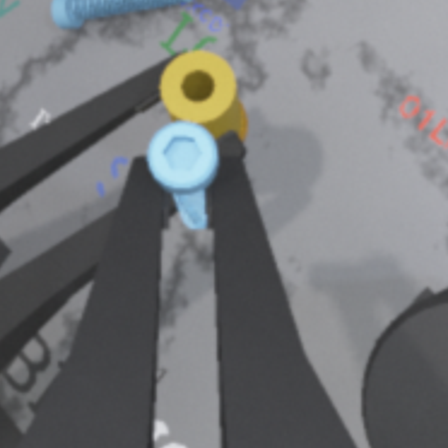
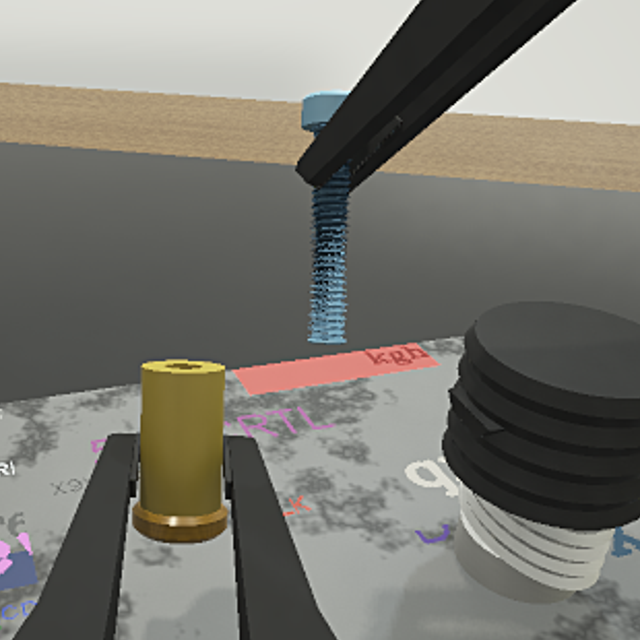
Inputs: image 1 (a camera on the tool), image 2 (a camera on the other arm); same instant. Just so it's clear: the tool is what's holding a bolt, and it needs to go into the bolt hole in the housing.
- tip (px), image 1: (198, 212)
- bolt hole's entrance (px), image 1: (197, 86)
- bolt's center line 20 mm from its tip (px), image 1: (192, 192)
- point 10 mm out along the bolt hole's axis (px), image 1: (194, 73)
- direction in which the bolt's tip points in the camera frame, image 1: [0.07, 0.39, 0.92]
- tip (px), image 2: (326, 343)
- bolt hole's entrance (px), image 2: (183, 366)
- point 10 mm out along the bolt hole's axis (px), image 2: (184, 321)
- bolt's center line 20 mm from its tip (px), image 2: (329, 244)
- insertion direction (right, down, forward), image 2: [-0.02, 1.00, 0.09]
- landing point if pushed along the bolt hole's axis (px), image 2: (325, 380)
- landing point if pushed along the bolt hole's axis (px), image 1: (201, 218)
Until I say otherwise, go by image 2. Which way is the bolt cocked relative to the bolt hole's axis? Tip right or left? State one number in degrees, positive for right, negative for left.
1
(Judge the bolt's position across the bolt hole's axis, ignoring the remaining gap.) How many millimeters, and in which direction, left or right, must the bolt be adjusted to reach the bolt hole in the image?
30 mm, left
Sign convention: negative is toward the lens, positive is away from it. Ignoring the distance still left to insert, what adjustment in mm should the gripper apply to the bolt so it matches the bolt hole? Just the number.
12
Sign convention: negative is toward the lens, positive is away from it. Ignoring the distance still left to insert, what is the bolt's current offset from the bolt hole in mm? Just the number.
-12
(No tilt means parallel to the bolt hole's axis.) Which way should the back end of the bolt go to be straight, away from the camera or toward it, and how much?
Toward the camera, 2 degrees.
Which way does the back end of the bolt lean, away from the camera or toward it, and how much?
Away from the camera, 2 degrees.
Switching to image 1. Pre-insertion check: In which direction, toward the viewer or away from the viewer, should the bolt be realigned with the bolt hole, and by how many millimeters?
Away from the viewer, 31 mm
